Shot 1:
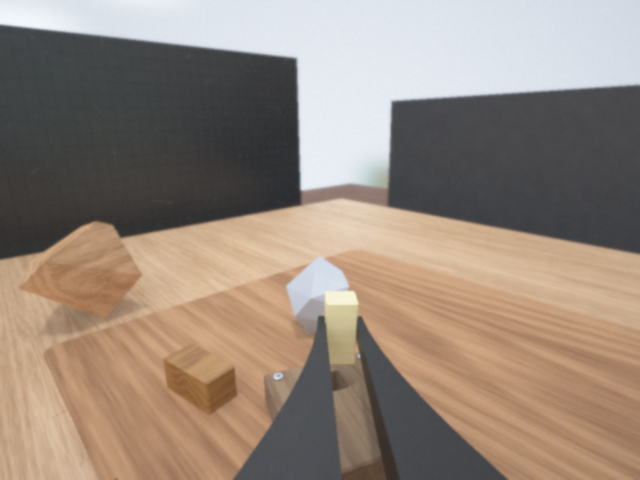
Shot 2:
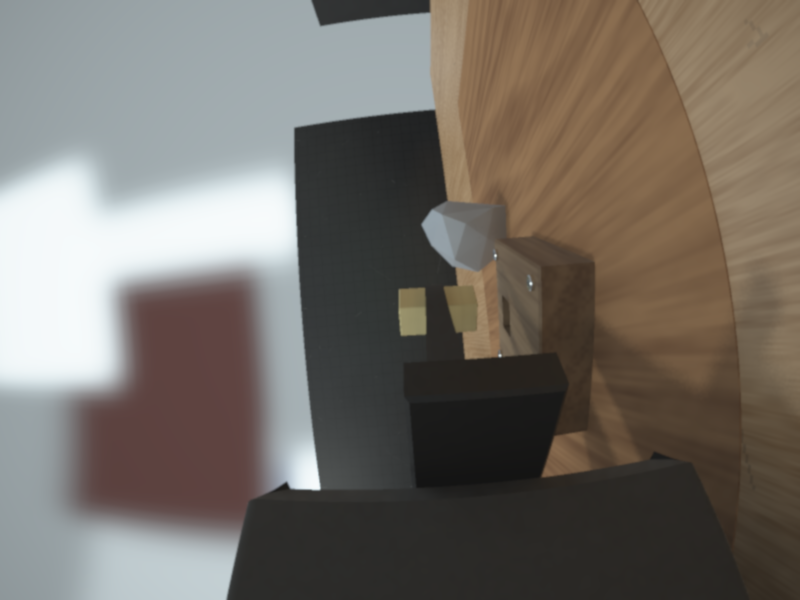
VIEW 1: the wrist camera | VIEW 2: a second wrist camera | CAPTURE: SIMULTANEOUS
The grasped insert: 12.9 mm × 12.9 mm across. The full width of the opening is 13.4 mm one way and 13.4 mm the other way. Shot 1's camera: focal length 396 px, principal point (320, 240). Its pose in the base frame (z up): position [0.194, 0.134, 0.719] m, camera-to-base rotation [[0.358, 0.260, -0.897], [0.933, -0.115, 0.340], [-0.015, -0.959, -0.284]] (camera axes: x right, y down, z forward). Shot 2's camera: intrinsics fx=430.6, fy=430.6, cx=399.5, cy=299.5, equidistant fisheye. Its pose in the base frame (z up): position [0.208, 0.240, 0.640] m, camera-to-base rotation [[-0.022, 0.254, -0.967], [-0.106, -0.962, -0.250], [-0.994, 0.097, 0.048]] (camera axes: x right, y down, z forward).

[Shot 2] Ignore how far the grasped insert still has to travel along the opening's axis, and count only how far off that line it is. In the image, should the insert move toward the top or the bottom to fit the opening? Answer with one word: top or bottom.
bottom
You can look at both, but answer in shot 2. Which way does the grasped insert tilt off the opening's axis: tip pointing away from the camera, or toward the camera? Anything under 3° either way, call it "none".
none
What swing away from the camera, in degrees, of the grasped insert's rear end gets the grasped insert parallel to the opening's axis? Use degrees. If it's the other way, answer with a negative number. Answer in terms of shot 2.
1
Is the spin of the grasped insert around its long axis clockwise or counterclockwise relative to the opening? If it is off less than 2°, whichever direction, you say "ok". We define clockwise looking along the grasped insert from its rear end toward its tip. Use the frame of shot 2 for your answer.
clockwise
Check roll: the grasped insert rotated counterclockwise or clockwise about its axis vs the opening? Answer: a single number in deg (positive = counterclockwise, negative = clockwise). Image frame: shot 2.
-19
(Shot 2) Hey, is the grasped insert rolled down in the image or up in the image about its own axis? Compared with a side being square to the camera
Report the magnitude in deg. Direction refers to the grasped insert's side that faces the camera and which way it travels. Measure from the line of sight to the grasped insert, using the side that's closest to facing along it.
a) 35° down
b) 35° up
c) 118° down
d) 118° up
a
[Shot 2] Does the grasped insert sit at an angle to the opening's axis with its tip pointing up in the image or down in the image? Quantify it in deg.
down, 2°
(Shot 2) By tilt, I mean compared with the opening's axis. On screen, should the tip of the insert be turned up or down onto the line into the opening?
up
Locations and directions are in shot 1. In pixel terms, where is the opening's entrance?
(329, 381)
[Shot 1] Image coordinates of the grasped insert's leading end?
(338, 356)
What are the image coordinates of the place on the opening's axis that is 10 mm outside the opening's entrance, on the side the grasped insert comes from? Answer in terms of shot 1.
(329, 362)
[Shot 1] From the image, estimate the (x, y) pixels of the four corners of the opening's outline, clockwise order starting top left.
(310, 376), (337, 370), (350, 387), (321, 394)
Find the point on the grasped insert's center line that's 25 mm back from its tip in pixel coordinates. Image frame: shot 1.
(340, 303)
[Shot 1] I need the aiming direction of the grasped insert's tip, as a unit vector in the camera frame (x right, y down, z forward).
[-0.02, 0.96, 0.27]
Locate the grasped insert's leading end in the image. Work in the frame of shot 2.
(474, 307)
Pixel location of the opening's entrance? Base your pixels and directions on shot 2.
(506, 315)
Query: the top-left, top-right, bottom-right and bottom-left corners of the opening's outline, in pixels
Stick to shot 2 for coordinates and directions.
(501, 294), (509, 303), (510, 338), (503, 326)
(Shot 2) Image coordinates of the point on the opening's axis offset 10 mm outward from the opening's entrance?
(480, 318)
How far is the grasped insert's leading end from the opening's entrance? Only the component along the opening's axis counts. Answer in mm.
11.9 mm
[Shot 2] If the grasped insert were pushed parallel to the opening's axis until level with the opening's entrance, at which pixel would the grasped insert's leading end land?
(505, 304)
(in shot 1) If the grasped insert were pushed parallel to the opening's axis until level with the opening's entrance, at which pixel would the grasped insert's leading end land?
(338, 379)
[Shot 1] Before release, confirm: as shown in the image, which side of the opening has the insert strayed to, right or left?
Right
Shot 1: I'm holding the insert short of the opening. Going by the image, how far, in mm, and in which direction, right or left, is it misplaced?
3.9 mm, right
